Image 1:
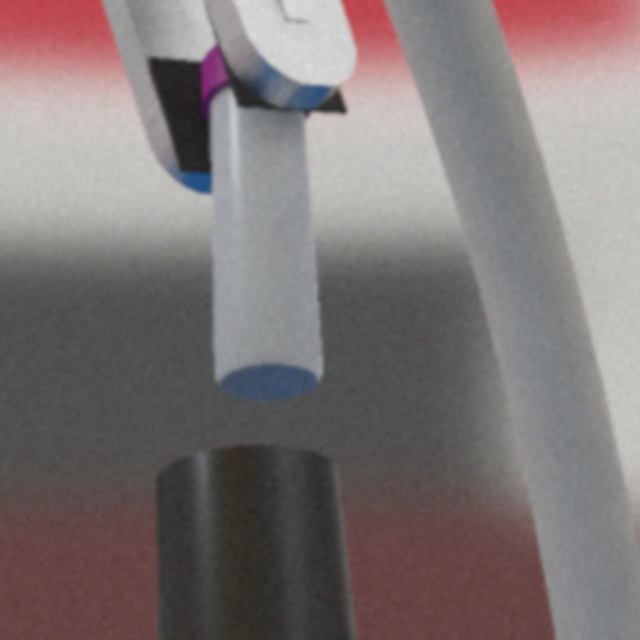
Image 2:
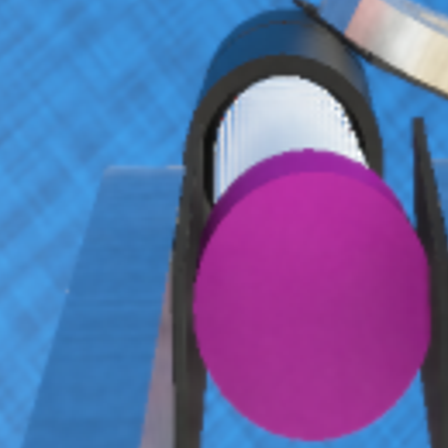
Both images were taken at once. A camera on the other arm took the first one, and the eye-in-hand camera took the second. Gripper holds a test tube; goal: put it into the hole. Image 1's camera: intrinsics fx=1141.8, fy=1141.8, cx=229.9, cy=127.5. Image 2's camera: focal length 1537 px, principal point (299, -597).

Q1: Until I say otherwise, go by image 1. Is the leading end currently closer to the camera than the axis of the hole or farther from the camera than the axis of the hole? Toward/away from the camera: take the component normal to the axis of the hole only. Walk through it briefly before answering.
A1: Leading end at (269, 382), hole at (247, 478)
Gap along the axis ≈ 9.6 mm
Pushed straight in, it lands at (276, 481)
Its miss has a component of 5.1 px farther from the camera
Scale that way ≈ 3.72 px/mm
Offset = 5.1 / 3.72 = 1.4 mm
So: farther
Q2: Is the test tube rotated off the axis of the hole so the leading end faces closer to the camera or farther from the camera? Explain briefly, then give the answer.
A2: Leading end at (269, 382)
30 mm back along its center line: (258, 125)
If it were straight, that would be at (249, 131)
The difference has a component of 5.8 px closer to the camera
At about 5.27 px/mm, that's 5.8 / 5.27 = 1.1 mm
Its tail end leans asin(1.1 / 30) = 2° that way, so its leading end points farther from the camera
So: farther
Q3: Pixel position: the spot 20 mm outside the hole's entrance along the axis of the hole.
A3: (235, 282)
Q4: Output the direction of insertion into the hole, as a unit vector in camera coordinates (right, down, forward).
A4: [0.05, 0.81, -0.59]
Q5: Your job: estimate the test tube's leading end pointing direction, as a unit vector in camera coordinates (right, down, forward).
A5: [0.02, 0.83, -0.56]
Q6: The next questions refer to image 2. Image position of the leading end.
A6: (284, 148)
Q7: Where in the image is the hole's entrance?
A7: (283, 162)
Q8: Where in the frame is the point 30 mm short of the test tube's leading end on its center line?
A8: (305, 259)
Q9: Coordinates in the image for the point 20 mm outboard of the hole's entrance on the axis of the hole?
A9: (281, 229)
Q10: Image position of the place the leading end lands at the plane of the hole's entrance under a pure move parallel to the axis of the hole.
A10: (285, 122)
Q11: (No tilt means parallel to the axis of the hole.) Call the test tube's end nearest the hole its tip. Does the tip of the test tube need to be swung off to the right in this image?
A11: Yes.
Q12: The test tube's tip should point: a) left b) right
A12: b
